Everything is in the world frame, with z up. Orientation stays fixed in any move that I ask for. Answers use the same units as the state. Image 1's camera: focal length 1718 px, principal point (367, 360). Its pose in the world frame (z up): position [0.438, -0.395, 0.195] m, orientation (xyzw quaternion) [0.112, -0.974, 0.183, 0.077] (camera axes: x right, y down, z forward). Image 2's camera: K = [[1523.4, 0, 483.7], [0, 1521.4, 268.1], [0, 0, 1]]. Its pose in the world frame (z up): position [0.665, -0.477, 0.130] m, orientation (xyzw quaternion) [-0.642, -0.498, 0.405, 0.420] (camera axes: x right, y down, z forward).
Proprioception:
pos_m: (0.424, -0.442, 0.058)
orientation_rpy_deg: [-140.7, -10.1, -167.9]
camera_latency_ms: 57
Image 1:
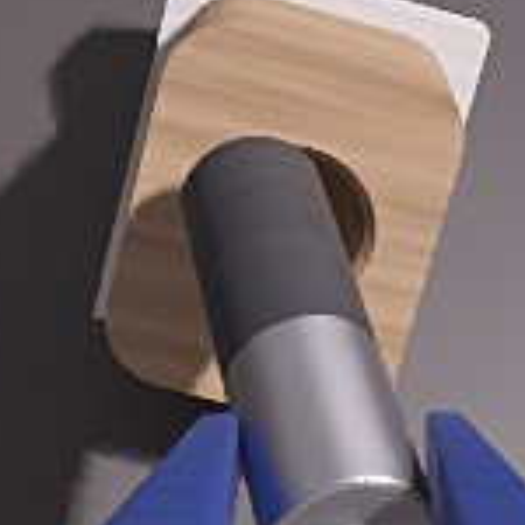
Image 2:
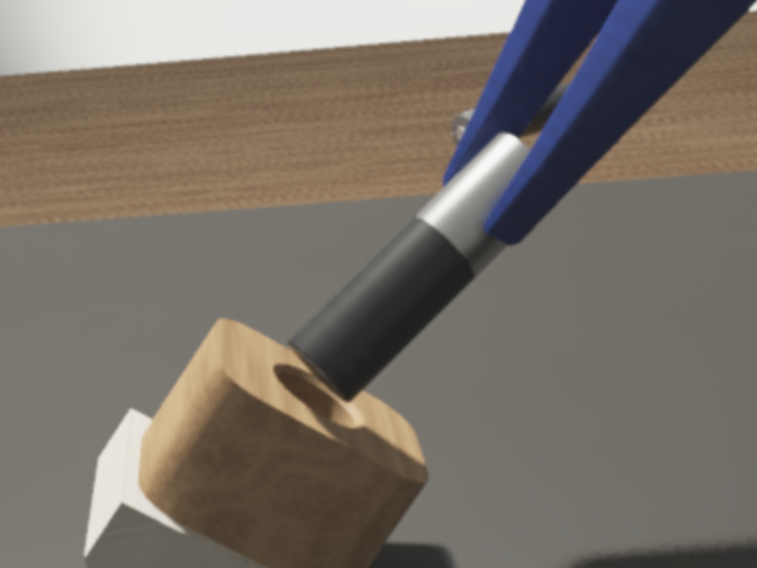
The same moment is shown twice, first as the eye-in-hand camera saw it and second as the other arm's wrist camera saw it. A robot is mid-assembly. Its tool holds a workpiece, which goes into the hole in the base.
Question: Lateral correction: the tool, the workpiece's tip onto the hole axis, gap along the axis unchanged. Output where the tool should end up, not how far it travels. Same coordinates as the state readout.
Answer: (0.419, -0.439, 0.056)

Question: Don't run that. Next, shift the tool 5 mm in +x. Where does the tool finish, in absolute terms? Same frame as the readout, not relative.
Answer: (0.429, -0.442, 0.058)
